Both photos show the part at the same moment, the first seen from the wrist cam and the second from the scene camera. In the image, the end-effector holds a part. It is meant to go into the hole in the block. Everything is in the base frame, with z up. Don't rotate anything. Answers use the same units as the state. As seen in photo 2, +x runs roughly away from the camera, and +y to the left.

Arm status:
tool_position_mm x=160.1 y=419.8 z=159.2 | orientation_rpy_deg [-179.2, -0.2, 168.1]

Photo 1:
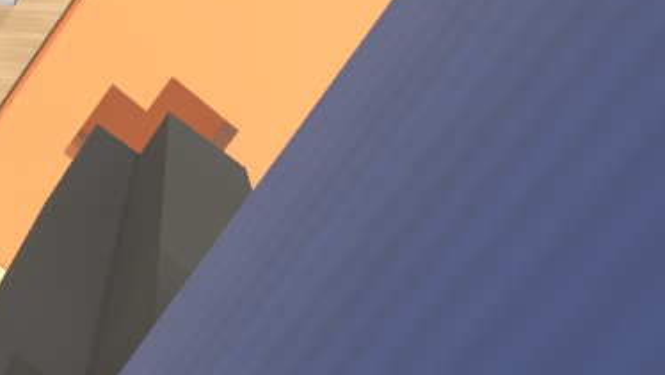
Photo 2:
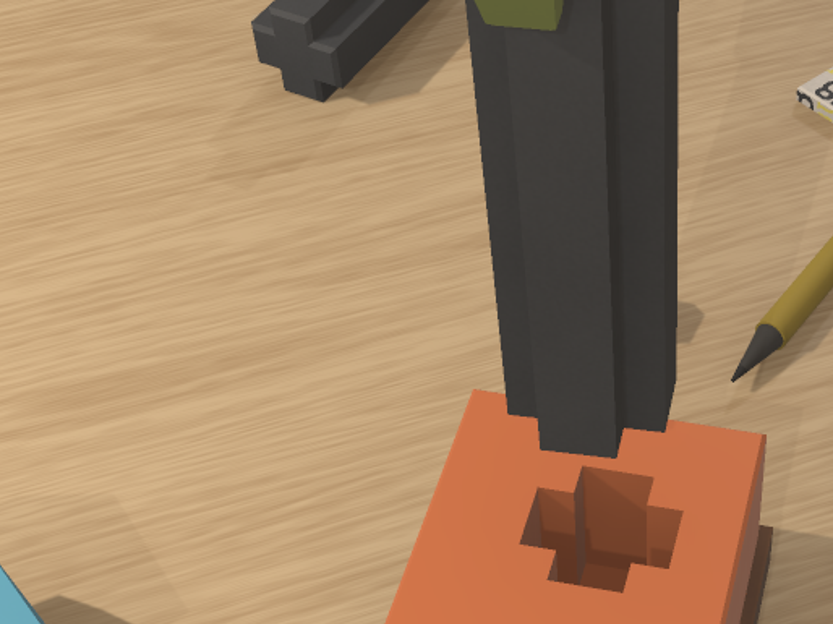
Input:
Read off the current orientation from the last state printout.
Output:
[-179.2, -0.2, 168.1]

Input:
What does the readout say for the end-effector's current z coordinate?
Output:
159.2 mm

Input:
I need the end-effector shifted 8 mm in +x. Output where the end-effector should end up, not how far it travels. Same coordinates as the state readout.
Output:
x=168.1 y=419.8 z=159.2

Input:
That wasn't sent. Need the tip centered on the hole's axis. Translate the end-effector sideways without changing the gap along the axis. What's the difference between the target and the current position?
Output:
x=-0.7 y=-0.9 z=0.0
